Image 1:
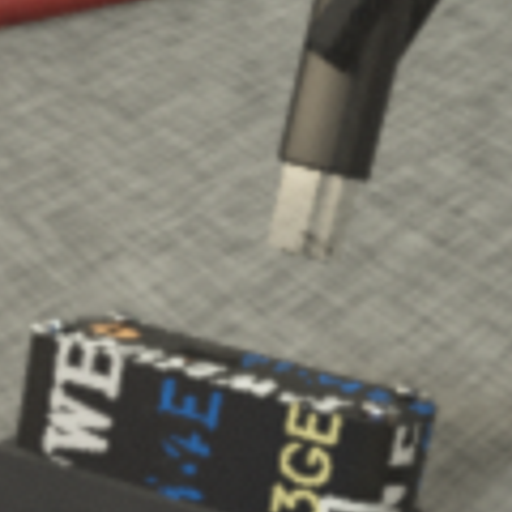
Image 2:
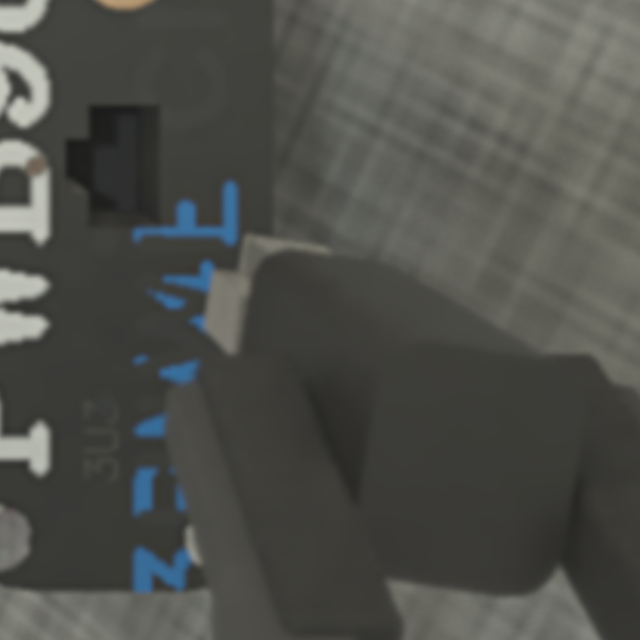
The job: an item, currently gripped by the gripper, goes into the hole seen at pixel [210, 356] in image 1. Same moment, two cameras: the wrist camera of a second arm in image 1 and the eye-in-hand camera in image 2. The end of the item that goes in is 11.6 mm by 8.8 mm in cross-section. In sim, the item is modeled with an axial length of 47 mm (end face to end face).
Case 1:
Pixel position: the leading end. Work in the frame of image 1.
(303, 254)
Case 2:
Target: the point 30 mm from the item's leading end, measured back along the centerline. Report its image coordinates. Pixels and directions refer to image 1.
(343, 86)
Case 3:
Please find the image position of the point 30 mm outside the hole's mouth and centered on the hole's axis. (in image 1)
(241, 186)
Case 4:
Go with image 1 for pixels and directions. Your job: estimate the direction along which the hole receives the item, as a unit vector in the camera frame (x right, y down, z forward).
[-0.20, 0.97, 0.16]
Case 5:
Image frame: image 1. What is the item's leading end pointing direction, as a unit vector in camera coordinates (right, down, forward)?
[-0.24, 0.96, 0.15]
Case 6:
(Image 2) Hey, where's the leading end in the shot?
(272, 308)
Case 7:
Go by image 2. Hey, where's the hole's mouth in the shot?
(124, 166)
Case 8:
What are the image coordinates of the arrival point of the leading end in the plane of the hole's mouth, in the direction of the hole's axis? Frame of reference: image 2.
(222, 272)
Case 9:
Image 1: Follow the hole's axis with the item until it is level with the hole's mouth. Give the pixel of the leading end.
(281, 364)
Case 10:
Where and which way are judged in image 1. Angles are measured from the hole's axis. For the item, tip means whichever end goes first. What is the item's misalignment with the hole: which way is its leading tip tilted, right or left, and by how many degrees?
Left, 2 degrees
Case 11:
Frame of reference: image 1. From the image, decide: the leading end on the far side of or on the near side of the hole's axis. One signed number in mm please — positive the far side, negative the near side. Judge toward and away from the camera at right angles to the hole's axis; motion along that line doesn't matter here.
+4.9
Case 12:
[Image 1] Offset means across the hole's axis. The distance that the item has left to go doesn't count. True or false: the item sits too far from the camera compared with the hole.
True
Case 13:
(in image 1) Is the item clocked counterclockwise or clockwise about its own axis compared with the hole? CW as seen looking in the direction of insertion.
clockwise
